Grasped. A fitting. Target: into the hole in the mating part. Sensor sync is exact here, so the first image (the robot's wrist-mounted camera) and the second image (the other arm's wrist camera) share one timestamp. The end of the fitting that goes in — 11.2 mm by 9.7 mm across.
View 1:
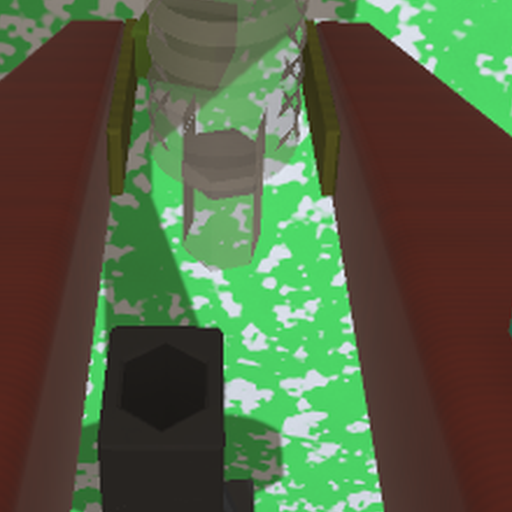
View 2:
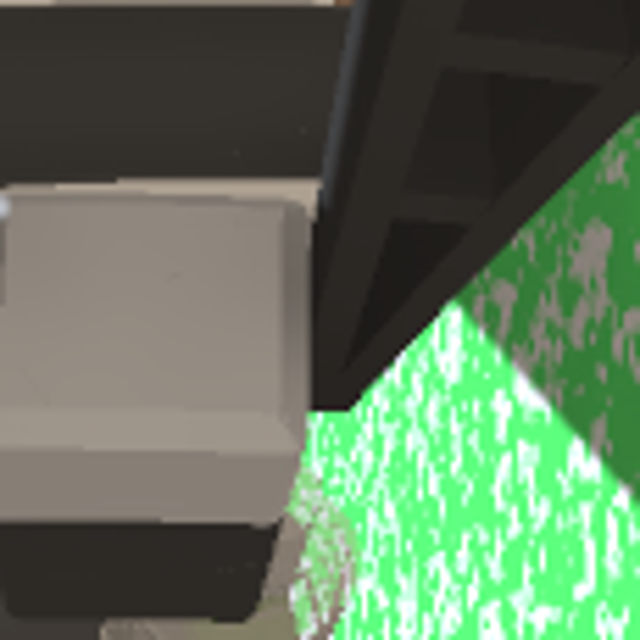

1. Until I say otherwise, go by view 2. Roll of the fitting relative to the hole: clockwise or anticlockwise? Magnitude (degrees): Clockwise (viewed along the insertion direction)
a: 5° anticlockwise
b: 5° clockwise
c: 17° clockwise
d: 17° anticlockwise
c
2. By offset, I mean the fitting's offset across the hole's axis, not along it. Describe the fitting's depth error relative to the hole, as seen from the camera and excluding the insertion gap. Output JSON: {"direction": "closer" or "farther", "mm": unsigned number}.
{"direction": "farther", "mm": 9}
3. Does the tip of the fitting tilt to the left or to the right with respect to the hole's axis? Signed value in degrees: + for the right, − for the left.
0
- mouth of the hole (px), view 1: [163, 381]
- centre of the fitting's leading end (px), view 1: [221, 242]
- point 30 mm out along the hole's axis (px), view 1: [161, 214]
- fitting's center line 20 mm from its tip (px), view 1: [224, 127]
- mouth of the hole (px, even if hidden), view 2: [133, 517]
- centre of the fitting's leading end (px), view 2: [259, 493]
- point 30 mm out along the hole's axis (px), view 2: [130, 626]
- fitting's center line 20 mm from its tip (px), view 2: [242, 565]
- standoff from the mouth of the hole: 15 mm
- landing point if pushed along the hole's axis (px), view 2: [275, 427]
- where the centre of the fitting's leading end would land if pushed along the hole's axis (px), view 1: [220, 317]
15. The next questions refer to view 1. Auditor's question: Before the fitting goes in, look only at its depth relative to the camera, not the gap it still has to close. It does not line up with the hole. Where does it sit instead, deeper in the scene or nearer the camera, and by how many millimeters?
Deeper in the scene, 10 mm
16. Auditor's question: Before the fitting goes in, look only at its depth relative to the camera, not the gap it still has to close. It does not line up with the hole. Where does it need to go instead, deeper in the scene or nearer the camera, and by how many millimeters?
Nearer the camera, 10 mm
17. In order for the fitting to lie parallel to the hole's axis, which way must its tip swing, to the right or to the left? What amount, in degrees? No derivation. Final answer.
0°
